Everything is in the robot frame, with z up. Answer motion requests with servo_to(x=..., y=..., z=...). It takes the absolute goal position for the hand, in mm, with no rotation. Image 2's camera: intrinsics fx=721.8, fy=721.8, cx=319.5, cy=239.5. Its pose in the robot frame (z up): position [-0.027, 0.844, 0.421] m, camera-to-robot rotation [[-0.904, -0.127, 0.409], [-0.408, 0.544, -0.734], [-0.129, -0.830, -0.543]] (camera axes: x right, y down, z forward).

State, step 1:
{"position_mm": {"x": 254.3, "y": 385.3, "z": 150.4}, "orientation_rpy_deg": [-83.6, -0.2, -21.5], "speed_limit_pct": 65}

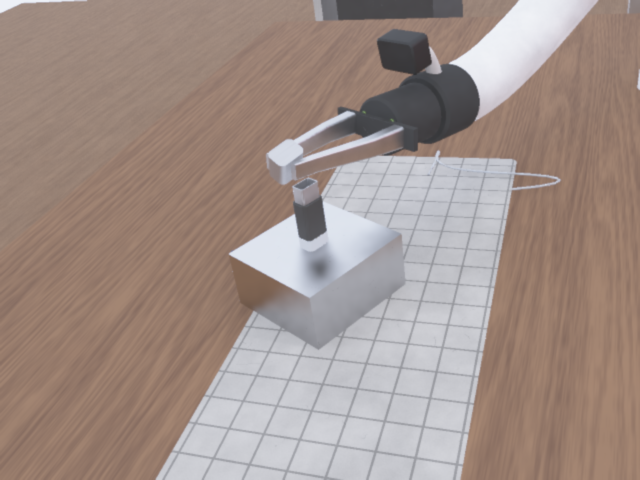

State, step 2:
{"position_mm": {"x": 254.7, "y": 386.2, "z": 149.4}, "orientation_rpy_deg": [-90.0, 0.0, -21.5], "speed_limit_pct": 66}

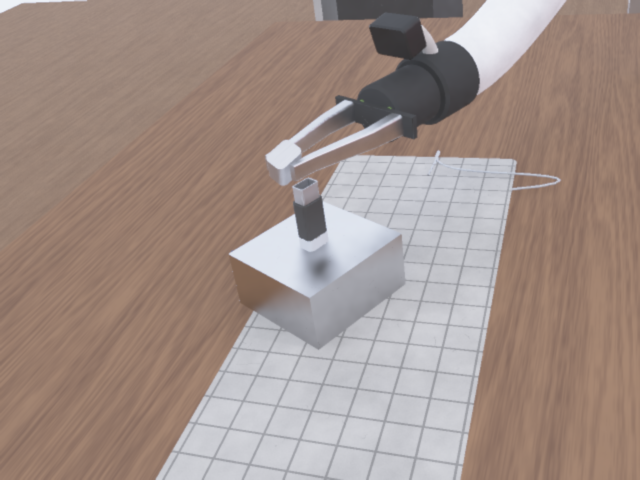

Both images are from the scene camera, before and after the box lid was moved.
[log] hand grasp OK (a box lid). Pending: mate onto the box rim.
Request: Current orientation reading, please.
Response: [-90.0, 0.0, -21.5]

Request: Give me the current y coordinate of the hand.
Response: 386.2

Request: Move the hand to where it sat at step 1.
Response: servo_to(x=254.3, y=385.3, z=150.4)
